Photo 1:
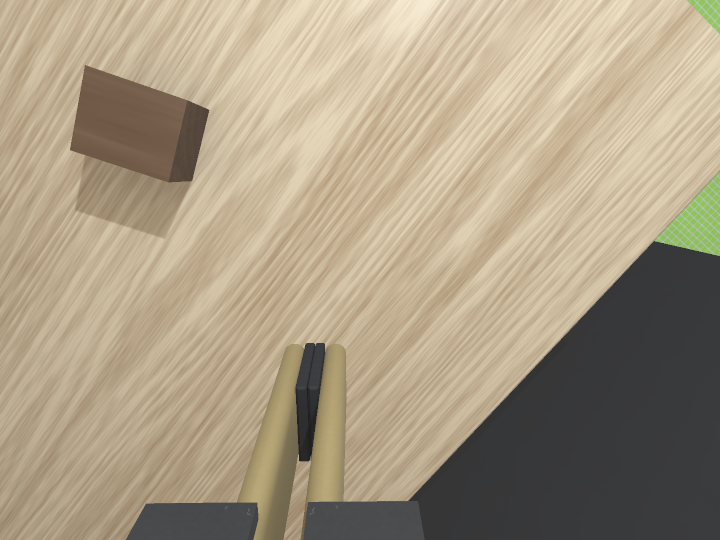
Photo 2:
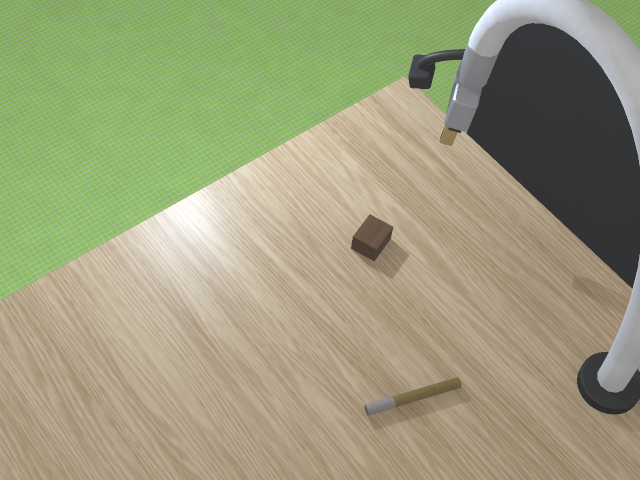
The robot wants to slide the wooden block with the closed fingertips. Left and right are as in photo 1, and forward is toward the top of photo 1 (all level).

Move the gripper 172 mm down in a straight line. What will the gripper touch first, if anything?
The table
